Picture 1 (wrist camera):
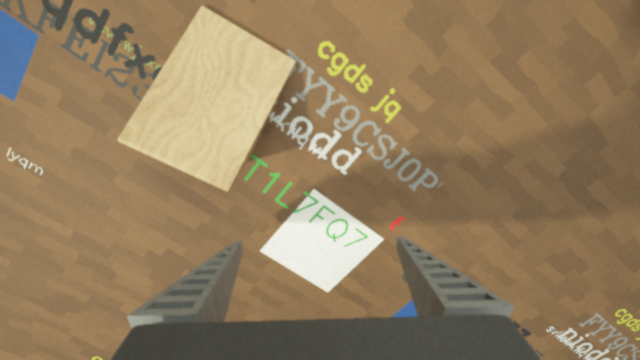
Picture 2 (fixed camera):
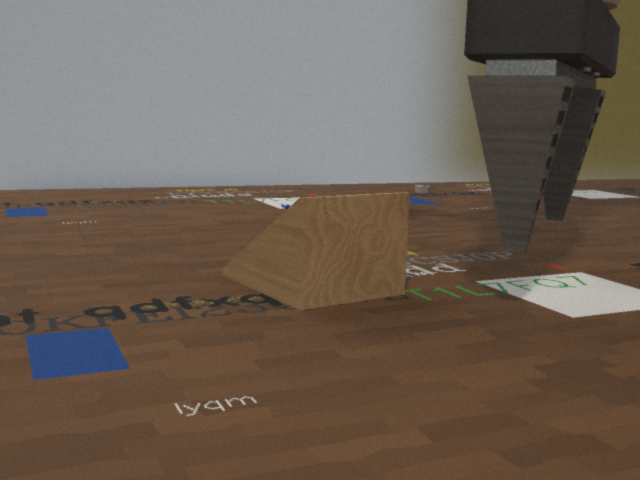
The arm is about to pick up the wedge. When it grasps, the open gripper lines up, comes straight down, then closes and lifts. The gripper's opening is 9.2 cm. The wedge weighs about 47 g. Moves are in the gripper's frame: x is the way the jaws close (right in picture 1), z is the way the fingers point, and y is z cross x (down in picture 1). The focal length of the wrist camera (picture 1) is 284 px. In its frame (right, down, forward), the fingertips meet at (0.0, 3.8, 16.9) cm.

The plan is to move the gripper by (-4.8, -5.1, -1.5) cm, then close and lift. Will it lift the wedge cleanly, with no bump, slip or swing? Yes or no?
No

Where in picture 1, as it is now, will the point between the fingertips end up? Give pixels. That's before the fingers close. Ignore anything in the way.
(216, 176)

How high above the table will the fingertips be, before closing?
3.9 cm

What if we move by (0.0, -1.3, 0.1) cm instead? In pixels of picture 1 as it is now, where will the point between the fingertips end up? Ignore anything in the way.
(319, 224)

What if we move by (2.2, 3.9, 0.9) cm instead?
(352, 282)
